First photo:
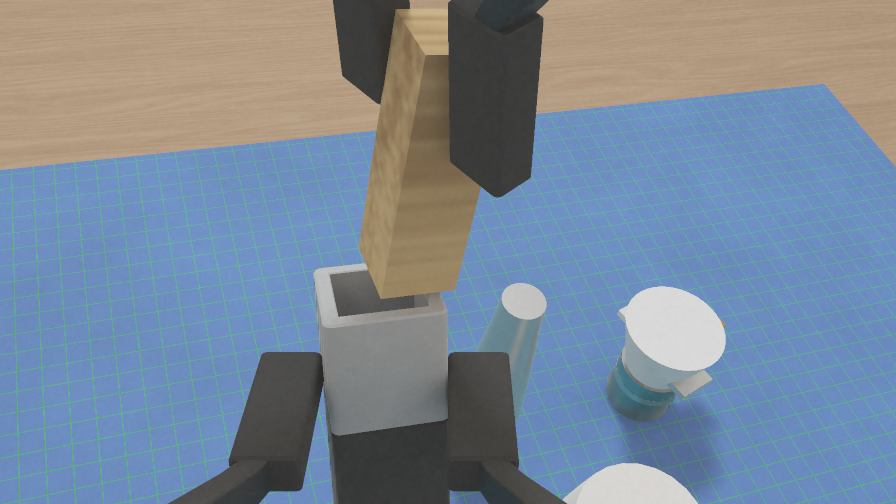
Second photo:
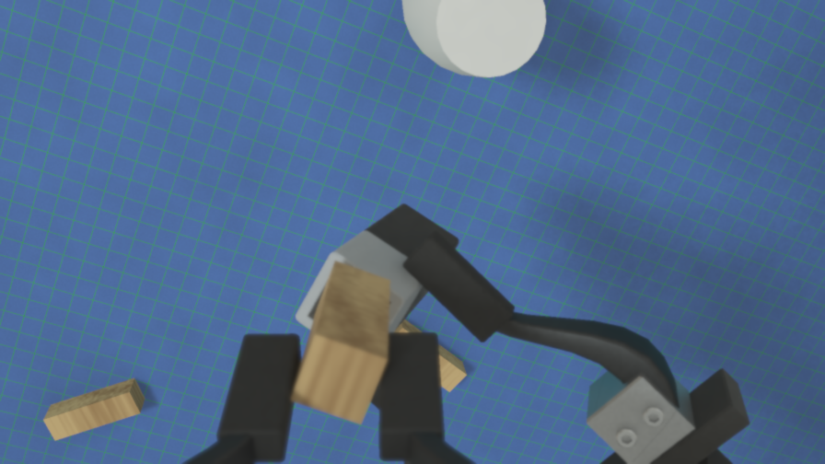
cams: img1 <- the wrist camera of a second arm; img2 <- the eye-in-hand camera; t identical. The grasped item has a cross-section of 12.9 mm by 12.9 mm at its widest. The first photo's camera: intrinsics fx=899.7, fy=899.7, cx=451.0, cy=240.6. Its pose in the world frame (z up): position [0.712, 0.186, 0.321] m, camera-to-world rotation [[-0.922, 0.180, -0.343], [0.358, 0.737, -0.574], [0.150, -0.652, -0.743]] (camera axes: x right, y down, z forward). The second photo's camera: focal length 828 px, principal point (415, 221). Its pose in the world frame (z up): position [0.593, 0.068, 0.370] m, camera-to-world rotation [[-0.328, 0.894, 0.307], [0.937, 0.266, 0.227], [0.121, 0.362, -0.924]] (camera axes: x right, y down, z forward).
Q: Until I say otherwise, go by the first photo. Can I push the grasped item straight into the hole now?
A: Not yet. Swing the grasped item's tail end 9.9 degrees to the left and 13.8 degrees away from the viewer, pivoting on its leading end. Roll it 9.3 degrees clockwise, as seen from its tail end. Shift the grasped item 5 mm to the left and 1 mm toward the viewer. Then guide it straight in.
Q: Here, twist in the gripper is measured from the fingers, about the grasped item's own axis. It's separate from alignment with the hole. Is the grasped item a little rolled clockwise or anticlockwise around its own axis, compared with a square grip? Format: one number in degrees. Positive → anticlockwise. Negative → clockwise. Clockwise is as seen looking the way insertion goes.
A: -21.1
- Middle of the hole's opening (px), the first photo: (377, 288)
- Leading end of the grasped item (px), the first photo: (406, 268)
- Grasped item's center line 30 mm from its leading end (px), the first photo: (436, 116)
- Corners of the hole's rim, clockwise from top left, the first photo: (329, 273), (413, 264), (429, 305), (338, 316)
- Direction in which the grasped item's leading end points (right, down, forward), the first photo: [-0.18, 0.76, 0.62]
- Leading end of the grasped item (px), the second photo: (352, 296)
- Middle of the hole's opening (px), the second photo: (348, 309)
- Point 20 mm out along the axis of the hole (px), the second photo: (313, 340)
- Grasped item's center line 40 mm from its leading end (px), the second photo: (340, 371)
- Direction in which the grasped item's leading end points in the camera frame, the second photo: [-0.02, -0.24, 0.97]
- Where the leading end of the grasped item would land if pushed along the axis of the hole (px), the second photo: (357, 292)
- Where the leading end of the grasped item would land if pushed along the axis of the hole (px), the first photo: (406, 284)
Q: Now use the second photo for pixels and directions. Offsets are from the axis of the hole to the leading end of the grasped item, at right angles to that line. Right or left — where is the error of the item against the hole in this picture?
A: Right
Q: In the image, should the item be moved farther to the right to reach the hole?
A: No
